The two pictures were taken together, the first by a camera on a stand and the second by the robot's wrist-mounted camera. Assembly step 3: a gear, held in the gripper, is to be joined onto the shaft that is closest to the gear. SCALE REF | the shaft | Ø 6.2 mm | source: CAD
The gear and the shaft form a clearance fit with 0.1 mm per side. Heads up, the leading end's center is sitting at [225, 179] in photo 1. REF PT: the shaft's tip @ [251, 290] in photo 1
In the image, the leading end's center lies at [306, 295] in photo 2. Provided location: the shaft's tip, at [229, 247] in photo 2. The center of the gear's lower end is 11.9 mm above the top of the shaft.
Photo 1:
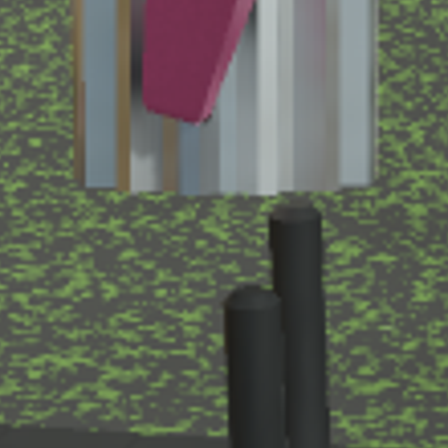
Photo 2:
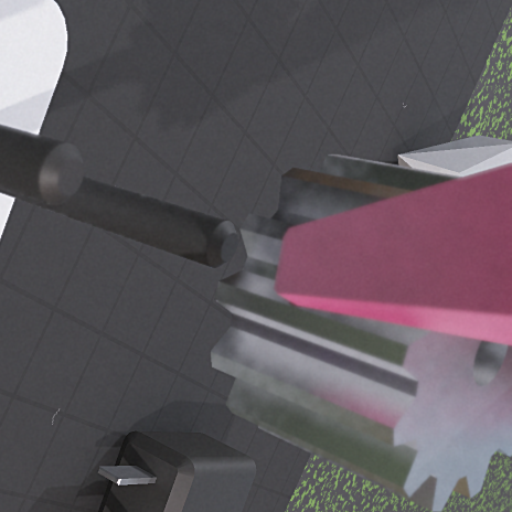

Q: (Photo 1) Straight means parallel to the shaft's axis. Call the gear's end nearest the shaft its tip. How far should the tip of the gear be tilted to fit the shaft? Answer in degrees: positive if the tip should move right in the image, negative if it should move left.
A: +2°
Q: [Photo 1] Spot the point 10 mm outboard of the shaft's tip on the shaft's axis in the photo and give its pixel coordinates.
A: [247, 200]
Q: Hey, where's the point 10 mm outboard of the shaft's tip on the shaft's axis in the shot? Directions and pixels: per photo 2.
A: [303, 271]
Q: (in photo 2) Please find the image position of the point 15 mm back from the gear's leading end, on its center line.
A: [432, 335]
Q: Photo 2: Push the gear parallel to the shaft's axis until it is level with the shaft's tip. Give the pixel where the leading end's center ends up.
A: [217, 264]
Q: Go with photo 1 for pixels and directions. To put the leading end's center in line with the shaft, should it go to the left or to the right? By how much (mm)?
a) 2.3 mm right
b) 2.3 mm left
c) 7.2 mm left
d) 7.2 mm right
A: a
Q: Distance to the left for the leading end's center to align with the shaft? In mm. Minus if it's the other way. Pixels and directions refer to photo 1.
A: -2.3
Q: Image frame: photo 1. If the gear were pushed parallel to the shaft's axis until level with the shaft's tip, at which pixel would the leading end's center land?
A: [229, 286]
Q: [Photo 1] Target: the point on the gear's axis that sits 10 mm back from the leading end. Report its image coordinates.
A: [225, 86]
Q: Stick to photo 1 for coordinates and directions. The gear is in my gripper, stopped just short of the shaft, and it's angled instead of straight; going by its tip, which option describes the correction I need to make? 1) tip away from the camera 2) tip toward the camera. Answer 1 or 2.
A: 1
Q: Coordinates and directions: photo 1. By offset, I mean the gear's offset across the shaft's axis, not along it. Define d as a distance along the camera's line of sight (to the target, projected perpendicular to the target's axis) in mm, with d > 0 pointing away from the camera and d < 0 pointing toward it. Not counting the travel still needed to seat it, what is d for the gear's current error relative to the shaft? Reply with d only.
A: 1.7
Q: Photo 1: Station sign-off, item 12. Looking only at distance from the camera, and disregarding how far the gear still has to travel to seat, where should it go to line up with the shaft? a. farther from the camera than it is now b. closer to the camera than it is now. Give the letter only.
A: b
